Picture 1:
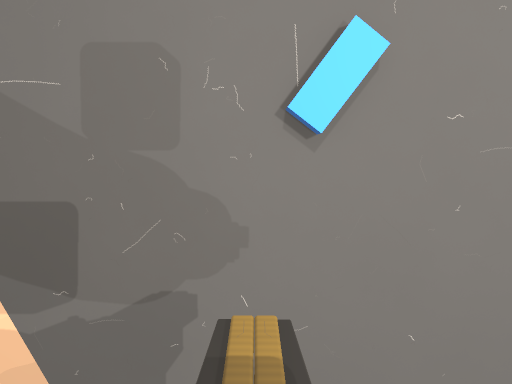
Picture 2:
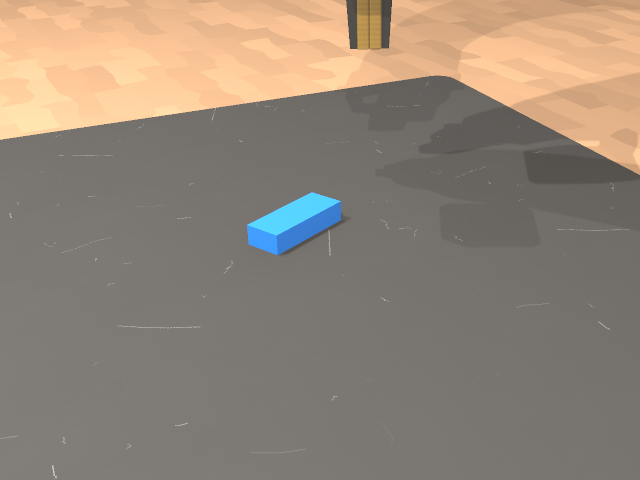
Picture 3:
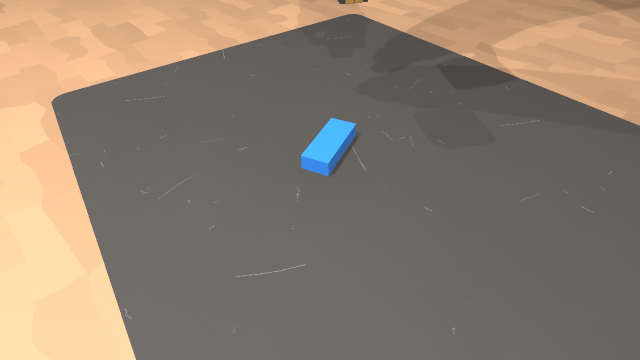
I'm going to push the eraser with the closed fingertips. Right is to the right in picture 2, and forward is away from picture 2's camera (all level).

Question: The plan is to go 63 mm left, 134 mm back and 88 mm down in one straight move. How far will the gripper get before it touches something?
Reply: About 129 mm
